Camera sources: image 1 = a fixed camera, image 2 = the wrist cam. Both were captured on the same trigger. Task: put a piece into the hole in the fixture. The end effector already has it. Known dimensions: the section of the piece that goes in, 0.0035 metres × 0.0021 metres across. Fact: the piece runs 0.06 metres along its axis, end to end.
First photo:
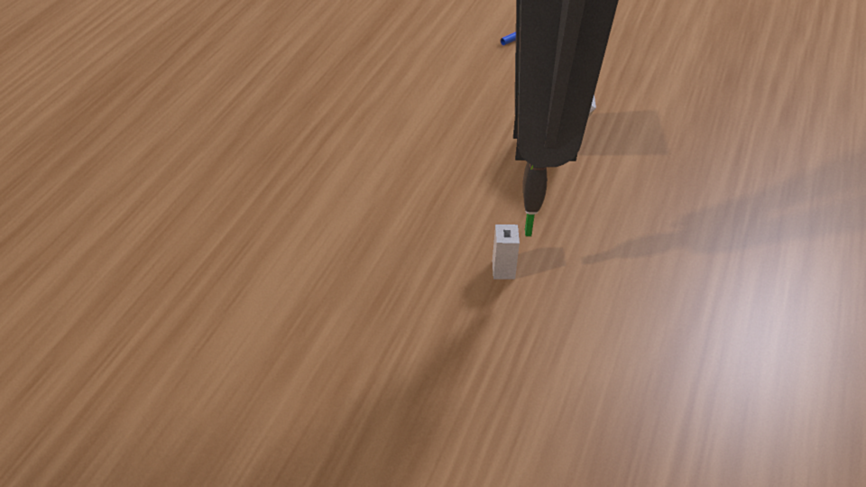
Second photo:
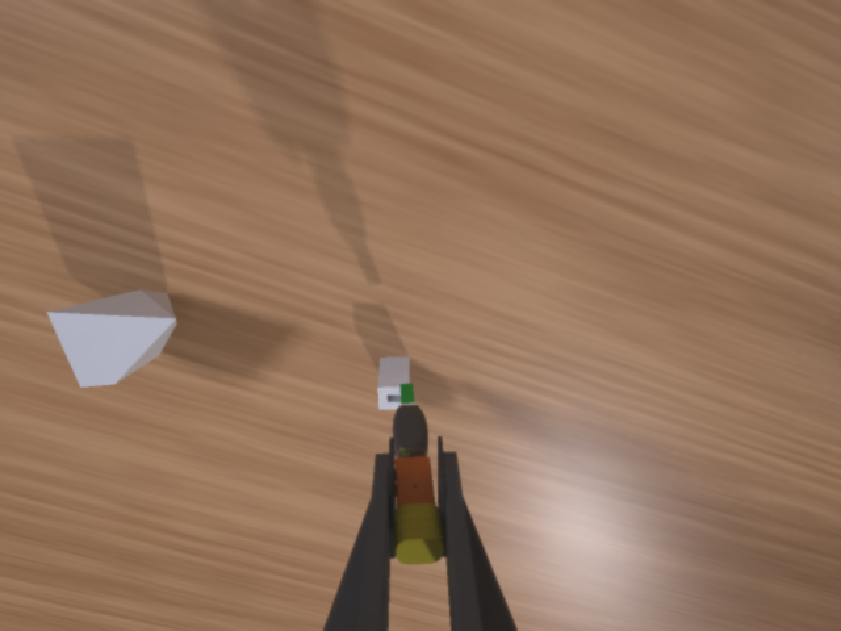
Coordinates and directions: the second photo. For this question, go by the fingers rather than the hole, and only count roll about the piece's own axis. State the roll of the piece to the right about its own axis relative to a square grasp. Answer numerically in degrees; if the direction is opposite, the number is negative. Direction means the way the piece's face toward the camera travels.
0
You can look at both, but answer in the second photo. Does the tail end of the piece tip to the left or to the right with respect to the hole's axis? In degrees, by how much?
3 degrees right
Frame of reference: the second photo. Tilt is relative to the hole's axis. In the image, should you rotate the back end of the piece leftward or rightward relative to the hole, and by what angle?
Leftward, 3°
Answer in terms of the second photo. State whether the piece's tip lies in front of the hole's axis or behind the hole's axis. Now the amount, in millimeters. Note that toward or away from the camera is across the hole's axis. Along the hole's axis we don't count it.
6.6 mm in front
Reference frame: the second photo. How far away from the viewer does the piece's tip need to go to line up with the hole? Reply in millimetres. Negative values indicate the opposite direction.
6.6
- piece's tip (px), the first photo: (528, 233)
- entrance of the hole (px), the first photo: (507, 233)
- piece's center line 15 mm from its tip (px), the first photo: (532, 200)
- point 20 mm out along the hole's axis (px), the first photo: (512, 189)
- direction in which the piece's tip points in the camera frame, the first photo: [-0.02, 0.69, 0.73]
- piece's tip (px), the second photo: (406, 386)
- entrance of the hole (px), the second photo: (394, 398)
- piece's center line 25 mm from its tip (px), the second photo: (410, 440)
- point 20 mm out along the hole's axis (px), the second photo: (392, 440)
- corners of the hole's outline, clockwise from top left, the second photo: (387, 395), (400, 394), (400, 401), (387, 402)
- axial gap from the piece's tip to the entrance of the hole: 3.9 mm
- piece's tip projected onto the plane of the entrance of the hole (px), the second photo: (406, 379)
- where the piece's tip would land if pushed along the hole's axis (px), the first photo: (527, 241)
